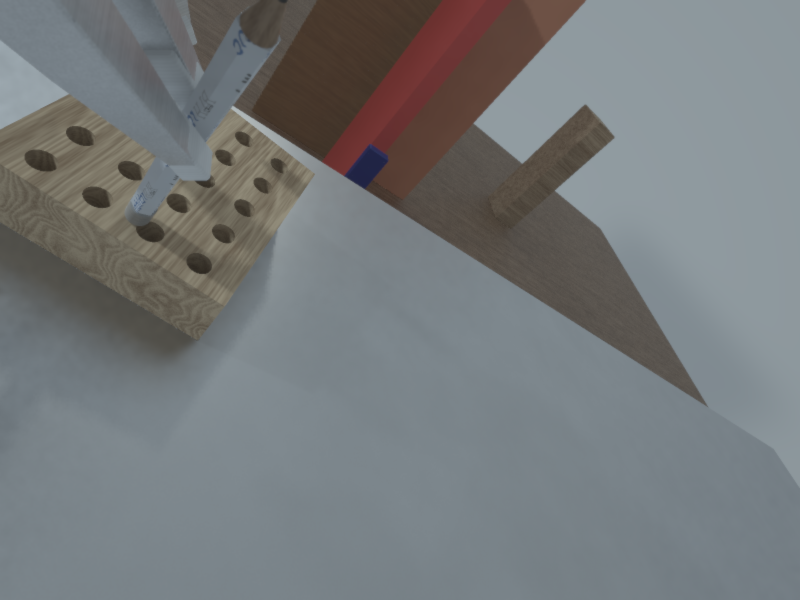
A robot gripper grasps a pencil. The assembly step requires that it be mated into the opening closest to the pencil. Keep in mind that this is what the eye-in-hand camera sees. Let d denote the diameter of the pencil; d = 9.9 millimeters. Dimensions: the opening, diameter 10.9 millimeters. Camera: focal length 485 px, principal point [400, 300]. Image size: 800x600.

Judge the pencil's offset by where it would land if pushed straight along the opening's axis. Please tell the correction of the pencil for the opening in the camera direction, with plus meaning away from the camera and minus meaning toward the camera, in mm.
-4.2 mm
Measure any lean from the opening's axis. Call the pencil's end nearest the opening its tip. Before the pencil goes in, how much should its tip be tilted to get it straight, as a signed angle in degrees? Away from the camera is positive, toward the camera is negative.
-20.2°
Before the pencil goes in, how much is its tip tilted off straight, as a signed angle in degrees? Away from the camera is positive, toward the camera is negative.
+20.2°
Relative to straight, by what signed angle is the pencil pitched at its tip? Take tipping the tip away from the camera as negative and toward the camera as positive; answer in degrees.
-20.2°
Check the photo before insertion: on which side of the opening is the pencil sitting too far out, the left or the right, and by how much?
The left, 6.8 mm
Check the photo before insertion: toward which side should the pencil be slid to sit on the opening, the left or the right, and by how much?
The right, 6.8 mm
